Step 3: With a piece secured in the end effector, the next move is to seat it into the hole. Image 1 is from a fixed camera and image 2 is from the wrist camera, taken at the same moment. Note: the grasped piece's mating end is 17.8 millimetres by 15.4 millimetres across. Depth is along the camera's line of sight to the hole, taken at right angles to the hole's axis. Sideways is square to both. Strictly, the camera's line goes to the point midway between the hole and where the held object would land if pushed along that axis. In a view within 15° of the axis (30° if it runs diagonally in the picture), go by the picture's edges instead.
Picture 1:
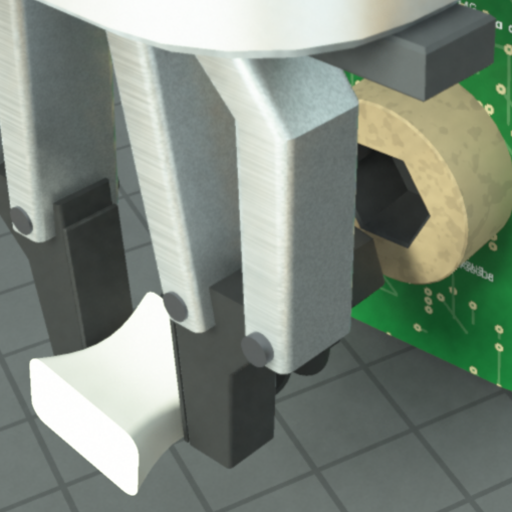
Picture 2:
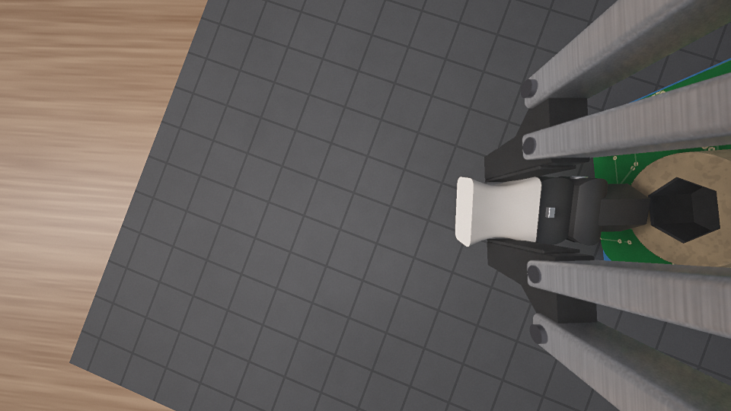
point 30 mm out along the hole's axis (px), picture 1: (269, 282)
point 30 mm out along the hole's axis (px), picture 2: (584, 215)
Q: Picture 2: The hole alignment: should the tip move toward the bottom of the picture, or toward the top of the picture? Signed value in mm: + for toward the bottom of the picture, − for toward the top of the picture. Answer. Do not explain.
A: 2
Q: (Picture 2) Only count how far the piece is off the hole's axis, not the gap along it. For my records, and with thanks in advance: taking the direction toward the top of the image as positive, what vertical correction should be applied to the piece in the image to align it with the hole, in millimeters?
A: -2 mm
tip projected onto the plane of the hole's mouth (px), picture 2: (649, 206)
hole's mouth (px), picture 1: (381, 195)
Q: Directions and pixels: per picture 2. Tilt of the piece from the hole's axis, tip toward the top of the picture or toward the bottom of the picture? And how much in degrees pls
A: down, 2°
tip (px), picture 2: (626, 207)
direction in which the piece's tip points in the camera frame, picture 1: [0.61, -0.46, 0.64]
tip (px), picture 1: (349, 257)
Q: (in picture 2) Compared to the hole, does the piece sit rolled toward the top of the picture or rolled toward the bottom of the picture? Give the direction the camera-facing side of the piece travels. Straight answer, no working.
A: down
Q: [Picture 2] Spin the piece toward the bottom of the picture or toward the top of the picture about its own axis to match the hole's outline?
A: up
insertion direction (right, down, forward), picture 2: [1.00, -0.06, -0.05]
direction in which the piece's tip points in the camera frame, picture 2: [1.00, -0.02, 0.03]
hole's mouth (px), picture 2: (680, 210)
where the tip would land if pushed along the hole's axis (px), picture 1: (378, 234)
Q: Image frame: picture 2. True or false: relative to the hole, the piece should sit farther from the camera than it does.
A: False
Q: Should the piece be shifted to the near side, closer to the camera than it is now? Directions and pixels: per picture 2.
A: Yes
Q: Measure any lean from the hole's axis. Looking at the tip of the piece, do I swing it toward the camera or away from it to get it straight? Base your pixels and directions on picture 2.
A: Toward
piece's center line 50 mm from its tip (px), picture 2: (491, 210)
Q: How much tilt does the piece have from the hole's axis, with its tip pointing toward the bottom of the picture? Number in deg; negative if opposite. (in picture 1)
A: 5
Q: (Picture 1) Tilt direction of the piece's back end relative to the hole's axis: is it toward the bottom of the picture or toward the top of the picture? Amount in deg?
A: up, 5°
